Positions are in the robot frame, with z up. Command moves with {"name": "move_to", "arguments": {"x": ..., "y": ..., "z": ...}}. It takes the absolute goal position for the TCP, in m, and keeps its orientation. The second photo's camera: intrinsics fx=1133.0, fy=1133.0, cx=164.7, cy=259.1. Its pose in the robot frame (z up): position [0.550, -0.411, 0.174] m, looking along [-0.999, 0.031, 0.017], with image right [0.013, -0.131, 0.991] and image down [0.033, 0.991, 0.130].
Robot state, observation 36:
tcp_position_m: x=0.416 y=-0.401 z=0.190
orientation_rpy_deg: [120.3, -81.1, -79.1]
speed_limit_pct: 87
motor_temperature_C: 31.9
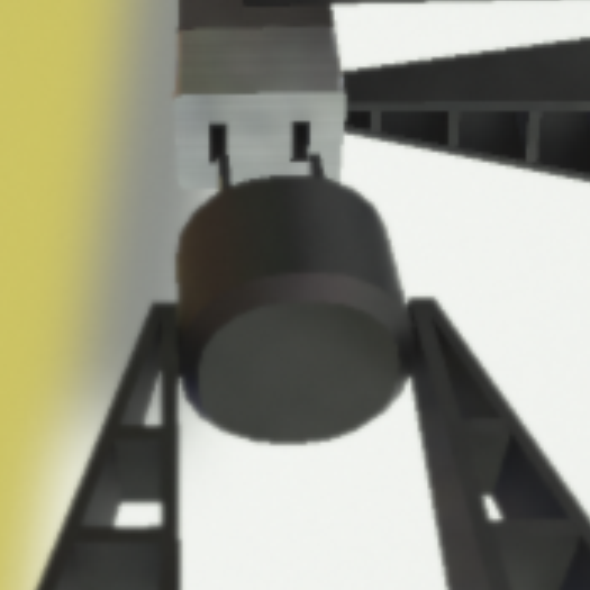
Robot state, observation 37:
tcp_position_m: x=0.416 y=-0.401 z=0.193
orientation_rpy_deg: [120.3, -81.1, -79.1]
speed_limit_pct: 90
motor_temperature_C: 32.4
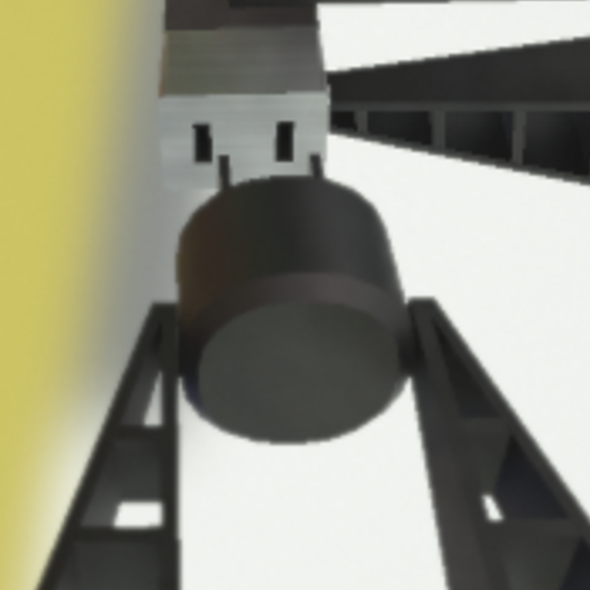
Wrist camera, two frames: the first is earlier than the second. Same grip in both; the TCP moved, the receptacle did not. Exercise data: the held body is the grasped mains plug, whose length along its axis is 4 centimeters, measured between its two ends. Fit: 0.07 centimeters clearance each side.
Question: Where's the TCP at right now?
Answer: x=0.416 y=-0.401 z=0.193
